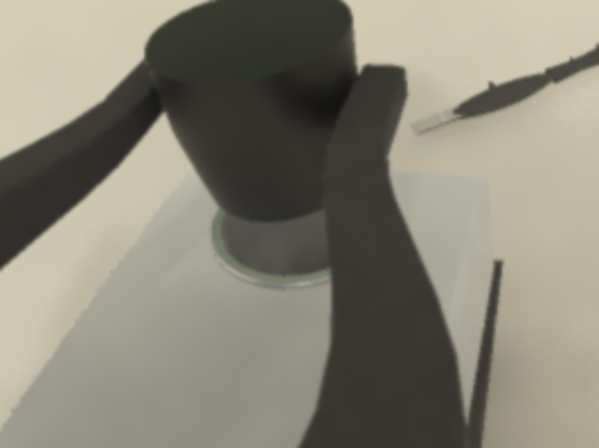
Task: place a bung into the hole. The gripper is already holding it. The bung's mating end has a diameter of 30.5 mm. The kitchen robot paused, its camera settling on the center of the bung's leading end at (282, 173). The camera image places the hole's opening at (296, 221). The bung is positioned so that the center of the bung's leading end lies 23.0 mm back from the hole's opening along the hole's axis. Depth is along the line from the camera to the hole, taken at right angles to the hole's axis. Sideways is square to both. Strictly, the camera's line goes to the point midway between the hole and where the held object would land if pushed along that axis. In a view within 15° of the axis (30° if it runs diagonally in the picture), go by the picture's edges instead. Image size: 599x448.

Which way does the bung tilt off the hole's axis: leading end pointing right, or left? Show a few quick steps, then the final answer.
Leading end at (282, 173)
20 mm back along its center line: (255, 67)
If it were straight, that would be at (261, 67)
The difference has a component of 6.1 px left
At about 6.45 px/mm, that's 6.1 / 6.45 = 0.9 mm
Its tail end leans asin(0.9 / 20) = 3° that way, so its leading end points right
So: right
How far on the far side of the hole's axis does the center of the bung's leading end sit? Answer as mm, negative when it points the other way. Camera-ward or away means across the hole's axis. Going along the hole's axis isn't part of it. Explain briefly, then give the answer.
Leading end at (282, 173), hole at (296, 221)
Gap along the axis ≈ 23.0 mm
Pushed straight in, it lands at (306, 272)
Its miss has a component of 51.8 px to the near side
Scale that way ≈ 3.46 px/mm
Offset = 51.8 / 3.46 = 15.0 mm
So: -15.0
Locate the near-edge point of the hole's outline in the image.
(309, 274)
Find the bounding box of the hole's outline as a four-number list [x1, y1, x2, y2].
[220, 175, 372, 276]
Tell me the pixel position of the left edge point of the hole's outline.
(220, 235)
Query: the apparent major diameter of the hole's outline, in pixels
154 px
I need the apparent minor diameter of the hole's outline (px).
99 px
